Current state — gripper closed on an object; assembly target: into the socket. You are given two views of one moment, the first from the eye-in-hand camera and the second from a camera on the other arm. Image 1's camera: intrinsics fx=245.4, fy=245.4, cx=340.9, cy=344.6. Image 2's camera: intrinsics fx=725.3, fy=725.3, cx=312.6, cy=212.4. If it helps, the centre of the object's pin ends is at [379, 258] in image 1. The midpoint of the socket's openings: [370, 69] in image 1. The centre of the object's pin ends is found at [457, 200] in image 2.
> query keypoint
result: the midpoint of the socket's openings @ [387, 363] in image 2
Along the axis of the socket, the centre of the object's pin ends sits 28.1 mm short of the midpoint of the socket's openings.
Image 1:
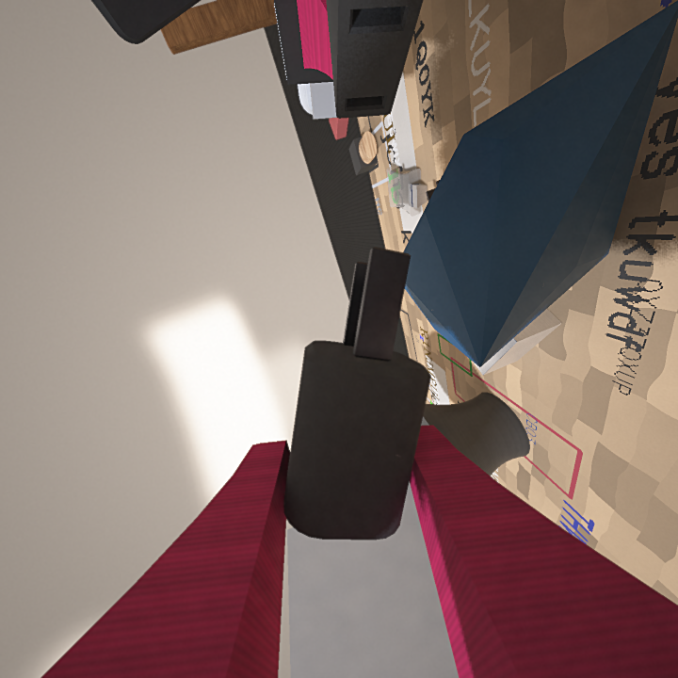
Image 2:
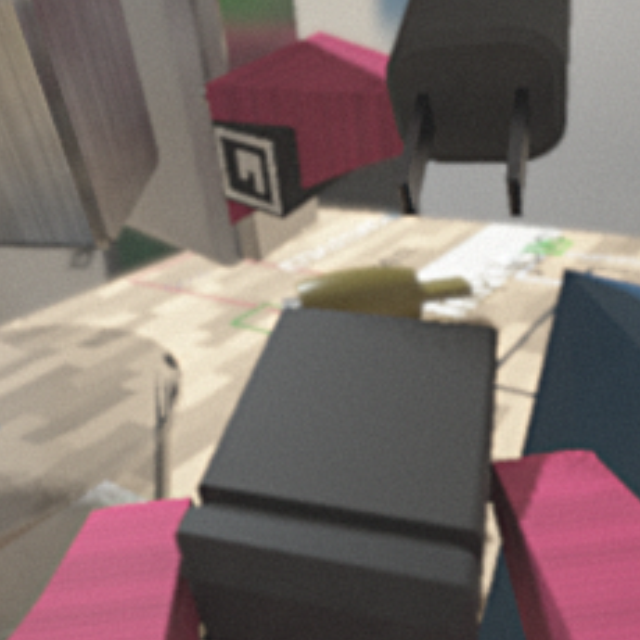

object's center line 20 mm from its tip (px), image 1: [361, 363]
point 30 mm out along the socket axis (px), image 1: [384, 264]
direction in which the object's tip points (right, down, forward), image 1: [0.16, -0.98, -0.13]
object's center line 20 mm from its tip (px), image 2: [476, 97]
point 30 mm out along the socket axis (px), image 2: [432, 192]
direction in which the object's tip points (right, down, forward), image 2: [-0.25, 0.71, -0.66]
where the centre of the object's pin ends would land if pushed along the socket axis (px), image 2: [425, 366]
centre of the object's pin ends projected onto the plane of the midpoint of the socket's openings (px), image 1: [366, 88]
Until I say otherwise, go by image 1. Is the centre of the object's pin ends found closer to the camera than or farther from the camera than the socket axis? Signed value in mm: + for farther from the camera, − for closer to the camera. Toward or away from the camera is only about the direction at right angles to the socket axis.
3.1
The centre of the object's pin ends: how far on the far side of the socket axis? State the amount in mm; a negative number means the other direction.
3.1
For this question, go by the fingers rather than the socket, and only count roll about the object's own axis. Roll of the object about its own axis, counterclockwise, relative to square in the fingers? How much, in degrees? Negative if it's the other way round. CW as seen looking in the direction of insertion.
-5
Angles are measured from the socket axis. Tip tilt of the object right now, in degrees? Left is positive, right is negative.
-14°
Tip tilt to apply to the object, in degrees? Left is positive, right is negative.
+14°
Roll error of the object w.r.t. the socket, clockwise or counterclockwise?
clockwise
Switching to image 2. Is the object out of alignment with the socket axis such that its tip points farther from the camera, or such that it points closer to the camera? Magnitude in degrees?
14° farther
